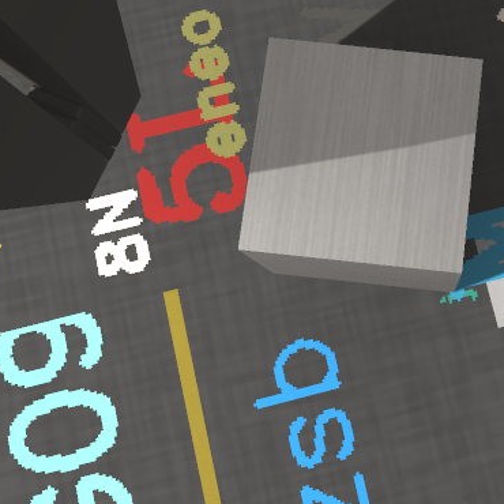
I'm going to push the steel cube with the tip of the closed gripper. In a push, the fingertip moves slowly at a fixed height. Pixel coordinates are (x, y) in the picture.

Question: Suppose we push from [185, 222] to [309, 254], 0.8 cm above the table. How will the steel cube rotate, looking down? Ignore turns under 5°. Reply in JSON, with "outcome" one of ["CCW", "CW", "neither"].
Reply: {"outcome": "CCW"}
